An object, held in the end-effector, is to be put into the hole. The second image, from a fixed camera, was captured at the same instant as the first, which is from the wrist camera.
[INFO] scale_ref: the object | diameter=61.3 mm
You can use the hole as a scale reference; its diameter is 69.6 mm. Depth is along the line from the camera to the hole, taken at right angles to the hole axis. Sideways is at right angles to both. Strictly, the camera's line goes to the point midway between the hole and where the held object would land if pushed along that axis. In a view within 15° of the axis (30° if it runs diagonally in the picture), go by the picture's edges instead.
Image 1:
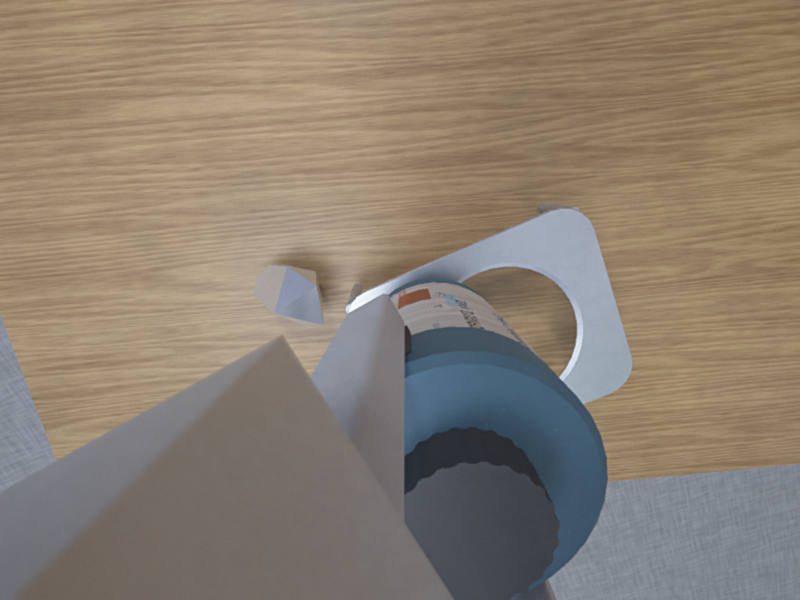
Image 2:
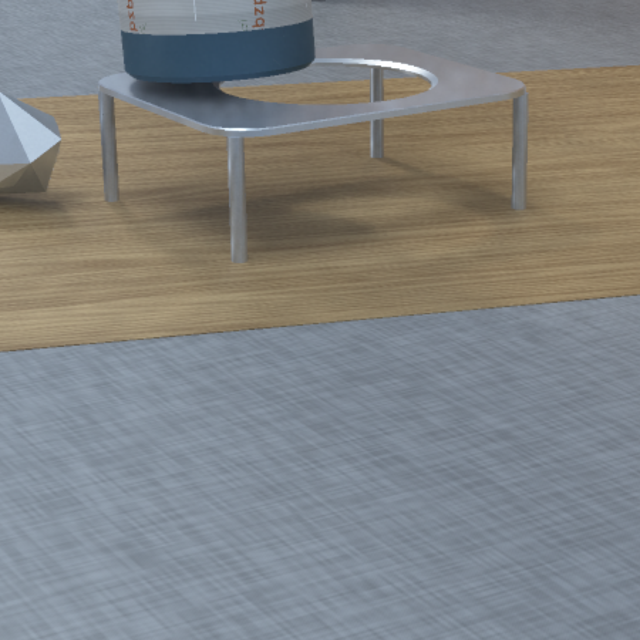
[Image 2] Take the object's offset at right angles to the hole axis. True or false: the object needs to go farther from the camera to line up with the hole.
True
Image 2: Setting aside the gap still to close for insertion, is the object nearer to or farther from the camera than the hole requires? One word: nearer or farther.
nearer
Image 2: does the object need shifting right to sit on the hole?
yes
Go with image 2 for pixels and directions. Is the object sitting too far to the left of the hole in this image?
Yes
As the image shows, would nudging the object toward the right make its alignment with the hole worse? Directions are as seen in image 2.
No
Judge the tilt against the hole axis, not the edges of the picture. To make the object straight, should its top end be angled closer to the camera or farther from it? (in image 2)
It should be angled closer to the camera.
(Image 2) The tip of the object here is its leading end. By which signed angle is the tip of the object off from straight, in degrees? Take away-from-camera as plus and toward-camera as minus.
-4°
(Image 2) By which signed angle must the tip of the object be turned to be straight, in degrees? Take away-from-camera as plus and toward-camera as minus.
+4°
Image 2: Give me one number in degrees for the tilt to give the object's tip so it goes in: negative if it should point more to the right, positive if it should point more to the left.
+3°
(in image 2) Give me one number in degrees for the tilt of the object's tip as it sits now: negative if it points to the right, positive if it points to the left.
-3°
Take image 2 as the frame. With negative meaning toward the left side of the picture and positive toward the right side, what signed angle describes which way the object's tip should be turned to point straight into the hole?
-3°
